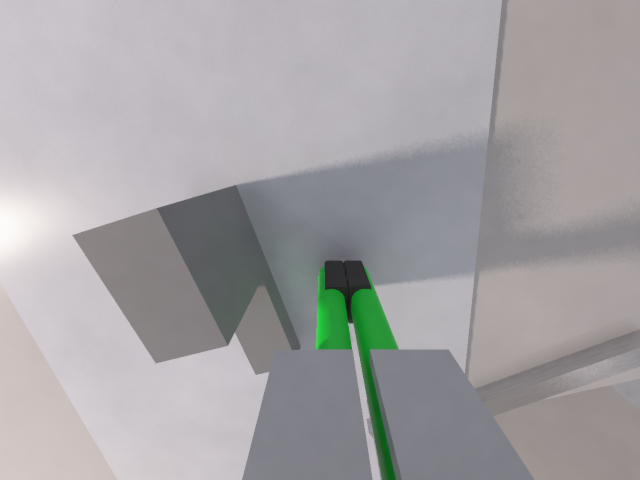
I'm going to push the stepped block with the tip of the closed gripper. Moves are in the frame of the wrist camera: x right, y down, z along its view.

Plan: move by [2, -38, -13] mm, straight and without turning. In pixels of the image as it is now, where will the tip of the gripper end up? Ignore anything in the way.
[350, 202]

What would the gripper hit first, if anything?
Nothing
